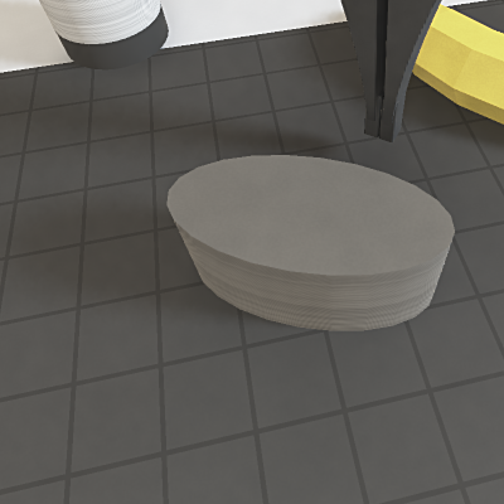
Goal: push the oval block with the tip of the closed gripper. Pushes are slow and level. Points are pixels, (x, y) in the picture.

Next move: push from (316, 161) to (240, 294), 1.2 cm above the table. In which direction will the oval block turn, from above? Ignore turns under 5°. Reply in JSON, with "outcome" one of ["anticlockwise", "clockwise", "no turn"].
{"outcome": "anticlockwise"}
